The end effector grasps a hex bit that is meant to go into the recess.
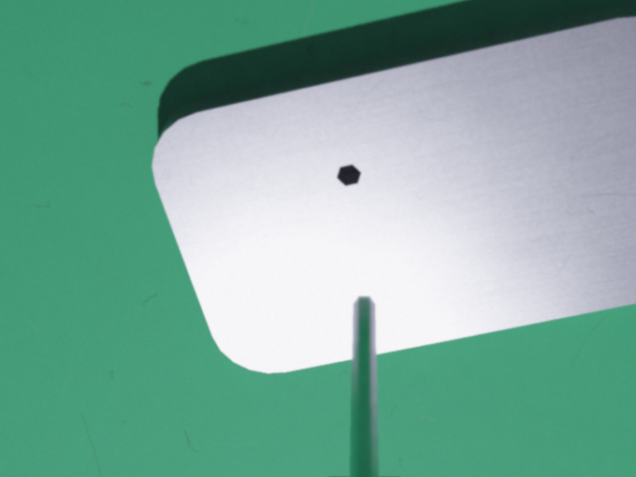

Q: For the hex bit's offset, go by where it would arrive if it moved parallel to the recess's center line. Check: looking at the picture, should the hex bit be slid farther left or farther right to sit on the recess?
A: Farther left

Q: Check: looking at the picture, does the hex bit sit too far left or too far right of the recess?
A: Too far right

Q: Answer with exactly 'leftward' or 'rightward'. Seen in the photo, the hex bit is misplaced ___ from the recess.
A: rightward

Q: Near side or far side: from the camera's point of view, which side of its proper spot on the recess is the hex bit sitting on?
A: Far side

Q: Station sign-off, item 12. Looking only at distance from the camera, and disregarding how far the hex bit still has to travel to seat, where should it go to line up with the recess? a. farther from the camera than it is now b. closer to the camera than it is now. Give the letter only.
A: b

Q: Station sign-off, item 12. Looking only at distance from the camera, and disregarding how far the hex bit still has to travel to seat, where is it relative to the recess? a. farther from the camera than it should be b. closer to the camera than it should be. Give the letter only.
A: a

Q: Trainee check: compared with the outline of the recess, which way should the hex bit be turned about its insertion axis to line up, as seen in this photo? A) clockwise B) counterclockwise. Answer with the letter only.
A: B
